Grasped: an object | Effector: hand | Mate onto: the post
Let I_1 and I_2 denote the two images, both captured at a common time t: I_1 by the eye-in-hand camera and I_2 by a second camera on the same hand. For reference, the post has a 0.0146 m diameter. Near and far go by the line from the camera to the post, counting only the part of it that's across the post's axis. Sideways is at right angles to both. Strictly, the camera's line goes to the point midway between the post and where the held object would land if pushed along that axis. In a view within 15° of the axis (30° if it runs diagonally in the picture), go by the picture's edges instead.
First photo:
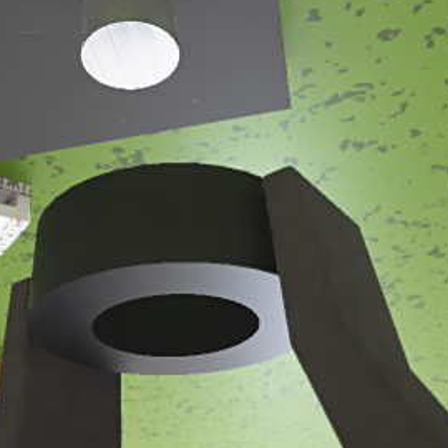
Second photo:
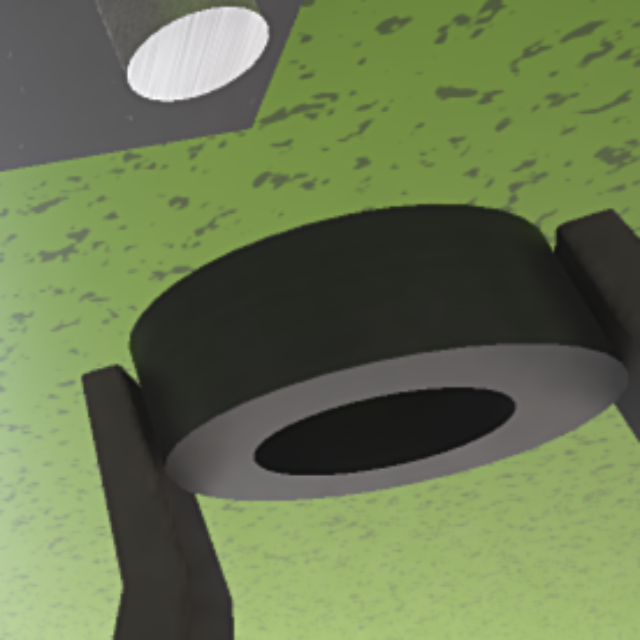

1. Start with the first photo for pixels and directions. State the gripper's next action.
Swing the object's rear end 2.5° right, pivoting on its leading end. Move the object 4.9 mm left and 5.9 mm towards the camera. Then guide it straight on.
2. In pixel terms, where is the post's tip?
(130, 56)
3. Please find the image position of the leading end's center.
(174, 237)
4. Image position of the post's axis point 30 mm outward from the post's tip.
(136, 230)
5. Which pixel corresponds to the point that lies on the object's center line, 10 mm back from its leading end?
(175, 307)
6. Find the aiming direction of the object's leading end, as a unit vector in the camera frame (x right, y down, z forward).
[-0.04, -0.81, 0.58]
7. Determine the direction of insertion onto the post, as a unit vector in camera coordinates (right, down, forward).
[-0.09, -0.81, 0.58]
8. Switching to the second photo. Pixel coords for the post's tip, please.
(196, 56)
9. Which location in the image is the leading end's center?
(323, 308)
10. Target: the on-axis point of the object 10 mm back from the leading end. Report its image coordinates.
(365, 405)
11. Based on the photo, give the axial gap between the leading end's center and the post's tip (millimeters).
28.1
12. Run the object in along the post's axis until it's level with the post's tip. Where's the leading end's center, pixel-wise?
(217, 90)
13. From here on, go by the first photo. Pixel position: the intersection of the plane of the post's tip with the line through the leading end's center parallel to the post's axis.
(163, 81)
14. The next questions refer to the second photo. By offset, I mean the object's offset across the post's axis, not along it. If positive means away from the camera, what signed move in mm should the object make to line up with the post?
-7.7 mm
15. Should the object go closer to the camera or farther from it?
Closer
